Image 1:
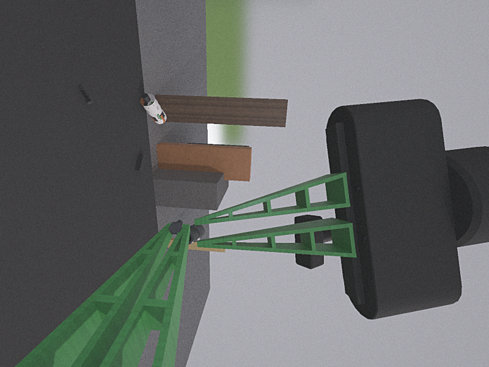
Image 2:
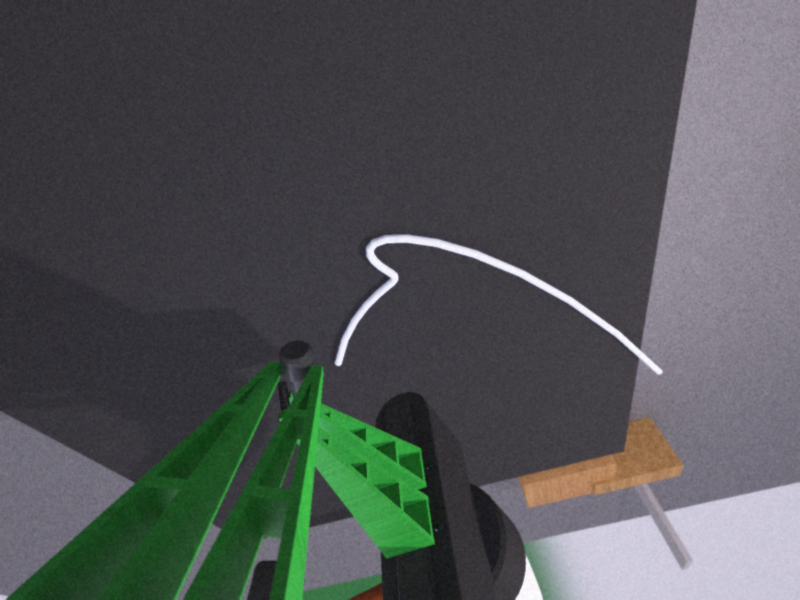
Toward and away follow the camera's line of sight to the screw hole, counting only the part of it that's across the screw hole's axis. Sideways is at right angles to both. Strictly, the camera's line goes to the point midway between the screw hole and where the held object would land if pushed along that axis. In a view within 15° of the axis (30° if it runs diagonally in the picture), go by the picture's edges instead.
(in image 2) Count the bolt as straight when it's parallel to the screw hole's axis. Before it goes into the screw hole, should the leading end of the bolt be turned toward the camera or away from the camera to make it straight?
toward
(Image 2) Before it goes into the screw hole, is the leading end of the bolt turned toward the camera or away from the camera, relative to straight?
away
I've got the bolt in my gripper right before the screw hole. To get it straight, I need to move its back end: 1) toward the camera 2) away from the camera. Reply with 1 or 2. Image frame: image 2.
2
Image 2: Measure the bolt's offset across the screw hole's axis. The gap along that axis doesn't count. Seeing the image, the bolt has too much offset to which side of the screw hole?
The left
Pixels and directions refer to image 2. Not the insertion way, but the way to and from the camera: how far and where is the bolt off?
8 mm too far from the camera
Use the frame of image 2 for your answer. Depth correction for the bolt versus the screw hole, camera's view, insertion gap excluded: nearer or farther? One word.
nearer
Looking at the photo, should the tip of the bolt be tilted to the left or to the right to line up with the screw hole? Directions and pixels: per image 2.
To the left.
